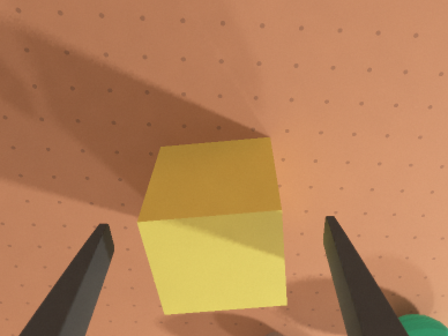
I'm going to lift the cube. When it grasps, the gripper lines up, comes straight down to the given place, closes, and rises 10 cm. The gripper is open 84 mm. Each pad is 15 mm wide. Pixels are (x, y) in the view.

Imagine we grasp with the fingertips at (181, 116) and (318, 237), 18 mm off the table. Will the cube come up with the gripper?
No
